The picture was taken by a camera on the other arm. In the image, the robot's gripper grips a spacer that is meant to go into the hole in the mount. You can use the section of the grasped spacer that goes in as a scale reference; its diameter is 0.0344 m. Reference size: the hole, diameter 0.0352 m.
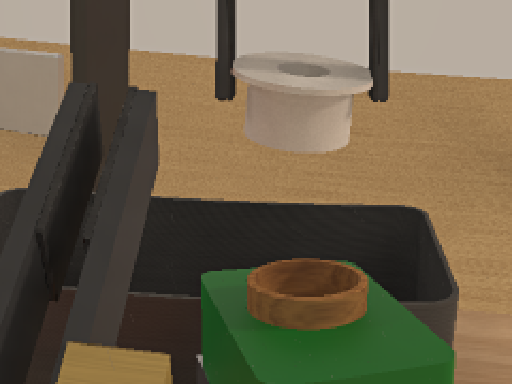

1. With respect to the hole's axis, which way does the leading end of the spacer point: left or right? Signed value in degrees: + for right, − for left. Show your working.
Leading end at [296, 135]
20 mm back along its center line: [302, 76]
If it were straight, that would be at [297, 74]
The difference has a component of 5.4 px right
At about 3.09 px/mm, that's 5.4 / 3.09 = 1.7 mm
Its tail end leans asin(1.7 / 20) = 5° that way, so its leading end points left
So: -5
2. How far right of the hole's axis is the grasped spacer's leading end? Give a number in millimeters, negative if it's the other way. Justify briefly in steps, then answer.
Leading end at [296, 135], hole at [307, 277]
Gap along the axis ≈ 48.2 mm
Pushed straight in, it lands at [295, 273]
Its miss has a component of 12.2 px left
Scale that way ≈ 2.99 px/mm
Offset = 12.2 / 2.99 = 4.1 mm
So: -4.1
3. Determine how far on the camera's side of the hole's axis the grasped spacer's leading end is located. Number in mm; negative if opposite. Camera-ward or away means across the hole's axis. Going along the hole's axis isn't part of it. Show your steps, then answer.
Leading end at [296, 135], hole at [307, 277]
Gap along the axis ≈ 48.2 mm
Pushed straight in, it lands at [295, 273]
Its miss has a component of 4.4 px farther from the camera
Scale that way ≈ 1.0 px/mm
Offset = 4.4 / 1.0 = 4.4 mm
So: -4.4
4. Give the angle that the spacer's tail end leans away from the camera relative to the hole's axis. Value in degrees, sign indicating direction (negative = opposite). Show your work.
If it were straight, the spacer would be seen about 79° from end-on
It's seen about 72° from end-on
Its tail end leans 79 - 72 = 7° closer to the camera, so its leading end points farther from the camera
So: -7
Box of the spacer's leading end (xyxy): [244, 119, 348, 152]
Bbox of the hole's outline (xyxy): [254, 261, 360, 296]
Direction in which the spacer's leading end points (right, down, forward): [-0.09, 0.99, 0.13]
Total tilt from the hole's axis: 9°
